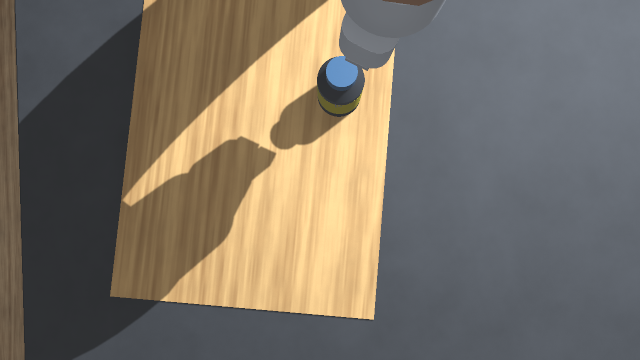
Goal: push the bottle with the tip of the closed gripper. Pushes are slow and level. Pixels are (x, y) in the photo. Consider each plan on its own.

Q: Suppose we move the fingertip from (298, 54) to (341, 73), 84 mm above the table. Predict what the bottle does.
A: It starts to tip over.

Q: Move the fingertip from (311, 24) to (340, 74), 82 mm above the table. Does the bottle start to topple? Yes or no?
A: Yes
